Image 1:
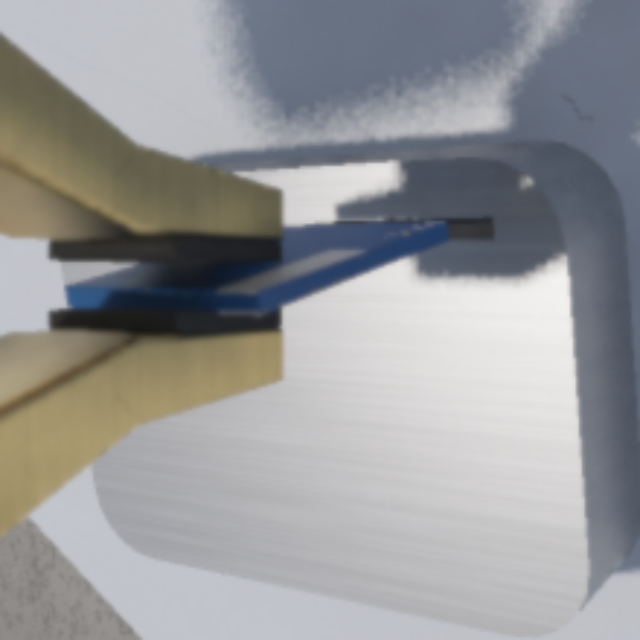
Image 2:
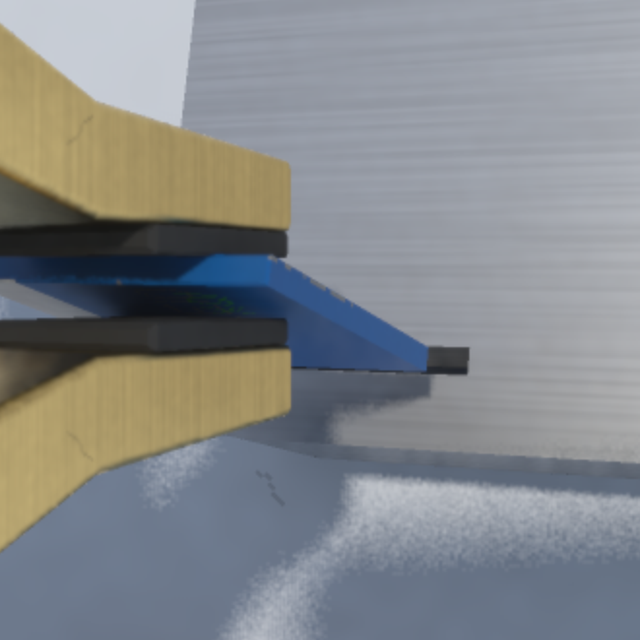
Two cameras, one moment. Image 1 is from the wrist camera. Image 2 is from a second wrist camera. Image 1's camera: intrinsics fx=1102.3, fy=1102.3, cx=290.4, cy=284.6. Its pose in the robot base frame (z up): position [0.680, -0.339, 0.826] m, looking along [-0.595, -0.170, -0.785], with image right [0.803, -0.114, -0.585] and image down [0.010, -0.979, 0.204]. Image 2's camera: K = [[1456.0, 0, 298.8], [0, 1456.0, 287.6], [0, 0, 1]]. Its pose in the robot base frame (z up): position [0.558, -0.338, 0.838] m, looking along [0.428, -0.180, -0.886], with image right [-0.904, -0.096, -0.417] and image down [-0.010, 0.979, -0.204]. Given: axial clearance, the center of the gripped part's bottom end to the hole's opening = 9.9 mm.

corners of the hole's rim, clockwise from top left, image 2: (229, 340), (469, 347), (467, 375), (226, 366)
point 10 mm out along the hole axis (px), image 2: (299, 338)
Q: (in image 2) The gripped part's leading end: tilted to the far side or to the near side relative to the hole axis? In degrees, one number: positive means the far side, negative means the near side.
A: 0.7
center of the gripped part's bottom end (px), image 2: (297, 355)
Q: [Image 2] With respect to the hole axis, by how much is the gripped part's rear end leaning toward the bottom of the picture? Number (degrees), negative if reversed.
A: -1.5
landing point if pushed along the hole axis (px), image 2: (341, 372)
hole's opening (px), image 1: (399, 230)
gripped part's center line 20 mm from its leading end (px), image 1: (240, 271)
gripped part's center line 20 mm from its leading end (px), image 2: (191, 306)
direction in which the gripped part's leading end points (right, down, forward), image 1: [0.60, -0.22, 0.77]
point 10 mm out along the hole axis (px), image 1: (354, 245)
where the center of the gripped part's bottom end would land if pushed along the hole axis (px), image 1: (399, 218)
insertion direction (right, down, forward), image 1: [0.58, -0.20, 0.79]
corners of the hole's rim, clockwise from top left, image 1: (314, 222), (493, 217), (495, 239), (316, 242)
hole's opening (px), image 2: (343, 357)
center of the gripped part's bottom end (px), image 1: (353, 232)
